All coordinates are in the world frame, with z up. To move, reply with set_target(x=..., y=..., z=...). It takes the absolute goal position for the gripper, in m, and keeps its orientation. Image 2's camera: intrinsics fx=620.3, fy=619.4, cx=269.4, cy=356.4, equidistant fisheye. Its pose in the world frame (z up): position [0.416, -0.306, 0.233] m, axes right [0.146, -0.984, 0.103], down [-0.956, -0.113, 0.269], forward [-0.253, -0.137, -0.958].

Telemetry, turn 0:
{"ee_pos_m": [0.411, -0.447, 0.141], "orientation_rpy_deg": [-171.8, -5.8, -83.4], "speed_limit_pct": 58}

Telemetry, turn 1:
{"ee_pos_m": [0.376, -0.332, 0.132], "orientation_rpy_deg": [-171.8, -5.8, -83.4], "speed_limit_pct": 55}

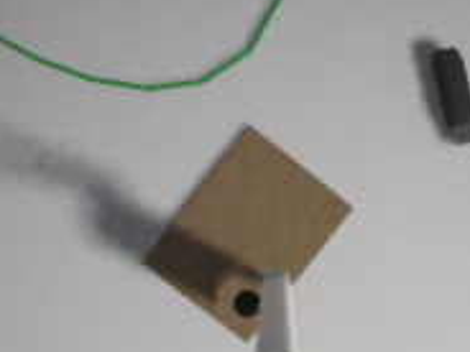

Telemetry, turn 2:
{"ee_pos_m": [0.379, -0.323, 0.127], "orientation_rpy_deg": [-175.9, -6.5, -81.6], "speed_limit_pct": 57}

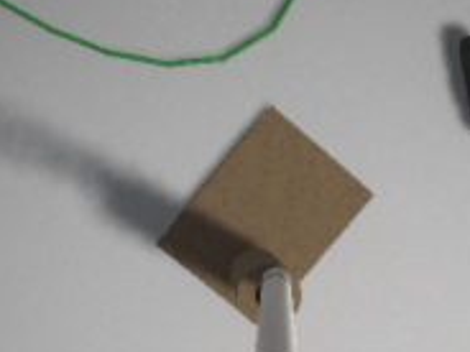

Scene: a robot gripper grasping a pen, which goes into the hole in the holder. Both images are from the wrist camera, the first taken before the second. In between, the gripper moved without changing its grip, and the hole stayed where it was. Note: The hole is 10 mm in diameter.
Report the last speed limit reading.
57%
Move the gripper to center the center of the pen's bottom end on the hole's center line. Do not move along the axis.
set_target(x=0.373, y=-0.322, z=0.127)
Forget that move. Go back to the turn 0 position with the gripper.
set_target(x=0.411, y=-0.447, z=0.141)
